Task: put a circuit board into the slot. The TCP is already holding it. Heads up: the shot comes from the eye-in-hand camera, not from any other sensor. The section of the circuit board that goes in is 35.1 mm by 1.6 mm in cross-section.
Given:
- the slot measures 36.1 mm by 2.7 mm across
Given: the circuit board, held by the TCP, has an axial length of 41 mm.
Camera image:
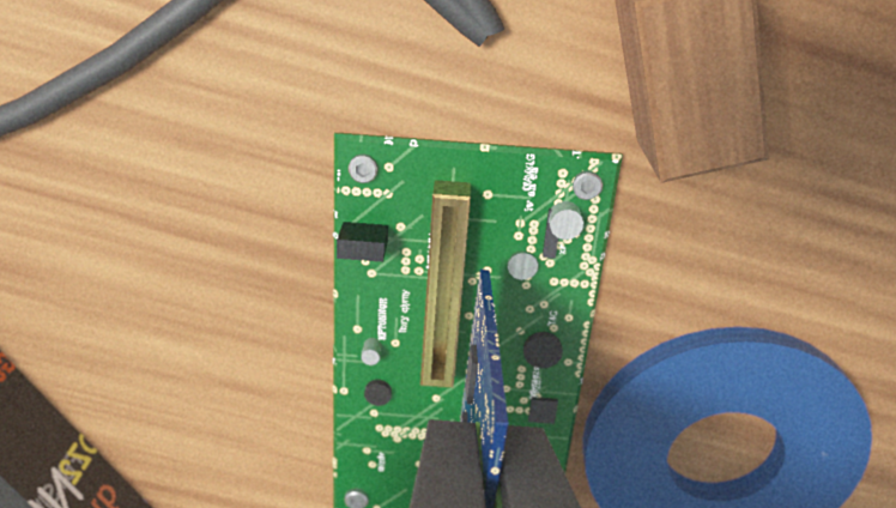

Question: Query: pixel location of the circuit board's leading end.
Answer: (473, 353)
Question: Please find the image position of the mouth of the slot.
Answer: (443, 298)
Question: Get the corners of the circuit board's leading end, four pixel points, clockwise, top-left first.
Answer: (480, 268), (489, 269), (467, 429), (458, 428)
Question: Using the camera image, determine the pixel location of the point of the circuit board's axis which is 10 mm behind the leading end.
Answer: (475, 386)
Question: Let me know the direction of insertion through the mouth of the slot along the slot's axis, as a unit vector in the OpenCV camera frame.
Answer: [0.05, -0.45, 0.89]
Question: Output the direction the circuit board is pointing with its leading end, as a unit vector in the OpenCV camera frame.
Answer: [0.01, -0.45, 0.89]
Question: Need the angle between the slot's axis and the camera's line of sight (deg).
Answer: 30
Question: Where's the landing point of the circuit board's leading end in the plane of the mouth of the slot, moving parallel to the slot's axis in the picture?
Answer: (473, 343)
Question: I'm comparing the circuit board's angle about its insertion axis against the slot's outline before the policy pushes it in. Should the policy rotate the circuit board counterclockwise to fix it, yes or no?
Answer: Yes.
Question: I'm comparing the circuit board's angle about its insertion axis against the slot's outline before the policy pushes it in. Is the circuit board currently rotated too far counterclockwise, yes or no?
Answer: No.
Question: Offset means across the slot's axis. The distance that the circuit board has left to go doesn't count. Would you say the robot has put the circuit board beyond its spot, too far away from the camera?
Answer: Yes
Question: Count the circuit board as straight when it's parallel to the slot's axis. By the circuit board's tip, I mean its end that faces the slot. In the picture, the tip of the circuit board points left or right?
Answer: left
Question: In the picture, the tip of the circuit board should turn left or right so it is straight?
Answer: right
